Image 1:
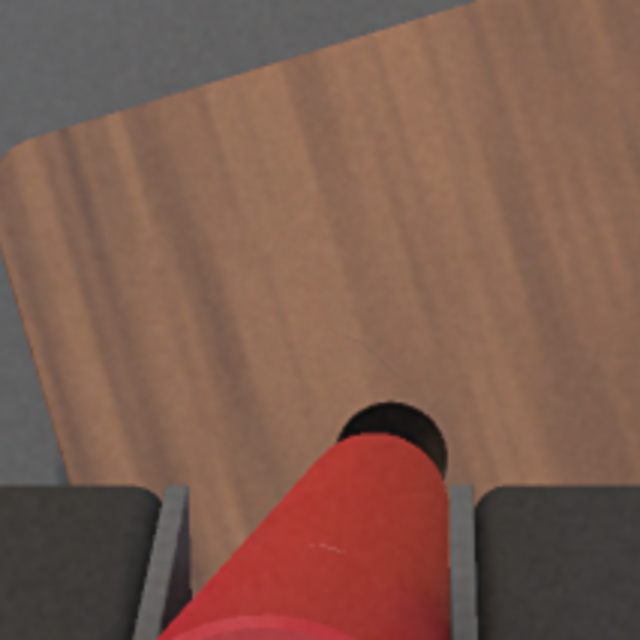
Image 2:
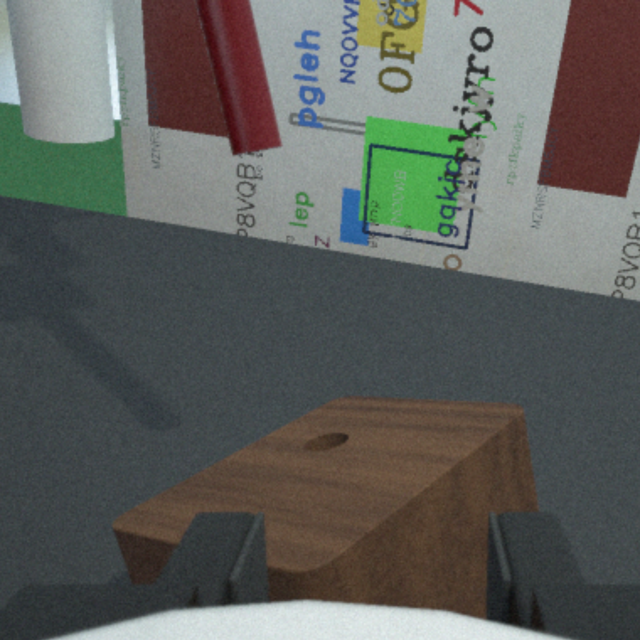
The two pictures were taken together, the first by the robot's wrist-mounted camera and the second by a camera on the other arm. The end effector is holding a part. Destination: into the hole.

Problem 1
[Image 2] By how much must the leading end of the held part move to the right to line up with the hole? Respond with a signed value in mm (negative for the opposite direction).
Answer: 0
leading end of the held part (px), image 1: x=374, y=508
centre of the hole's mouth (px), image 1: x=390, y=459
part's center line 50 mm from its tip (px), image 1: x=352, y=566
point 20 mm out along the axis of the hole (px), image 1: x=386, y=470
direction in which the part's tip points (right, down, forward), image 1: [0.00, 0.09, 1.00]
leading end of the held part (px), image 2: x=257, y=151
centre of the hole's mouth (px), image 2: x=326, y=441
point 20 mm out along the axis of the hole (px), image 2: x=308, y=367
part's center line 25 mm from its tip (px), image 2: x=230, y=33
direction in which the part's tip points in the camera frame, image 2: [0.18, 0.94, 0.30]
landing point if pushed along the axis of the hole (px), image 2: x=326, y=441
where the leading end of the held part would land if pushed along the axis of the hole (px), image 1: x=390, y=459

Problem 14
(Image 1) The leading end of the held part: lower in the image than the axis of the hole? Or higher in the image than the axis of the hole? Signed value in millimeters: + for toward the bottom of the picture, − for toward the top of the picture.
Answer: 0
